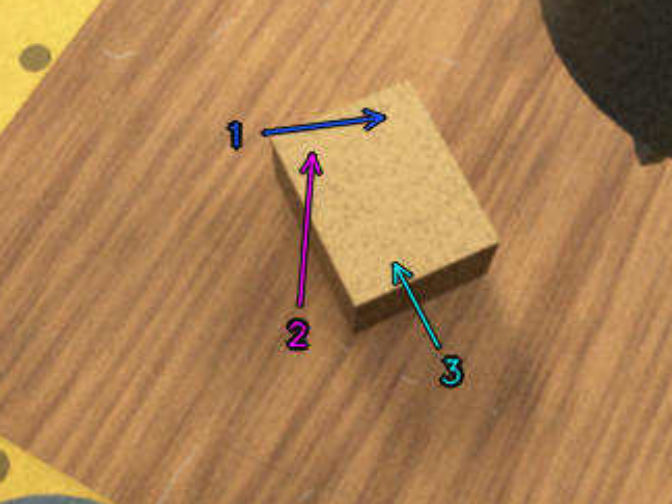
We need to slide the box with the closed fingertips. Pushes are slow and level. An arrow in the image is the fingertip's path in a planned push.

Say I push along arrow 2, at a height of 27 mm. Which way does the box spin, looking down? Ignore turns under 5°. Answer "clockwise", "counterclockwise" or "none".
clockwise
